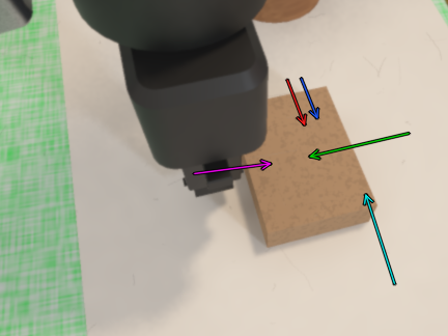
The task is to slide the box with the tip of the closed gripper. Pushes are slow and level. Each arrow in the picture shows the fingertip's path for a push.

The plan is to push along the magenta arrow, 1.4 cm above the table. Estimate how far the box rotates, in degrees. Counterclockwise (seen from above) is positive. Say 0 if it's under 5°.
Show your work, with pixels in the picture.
The push goes from [194, 173] to [270, 163].
In the picture, it goes mostly right.
The center of mass is at [298, 163].
The push's line passes through the center of mass.
Pushing right, through the center of mass, slides it with almost no turn.
Answer: 0
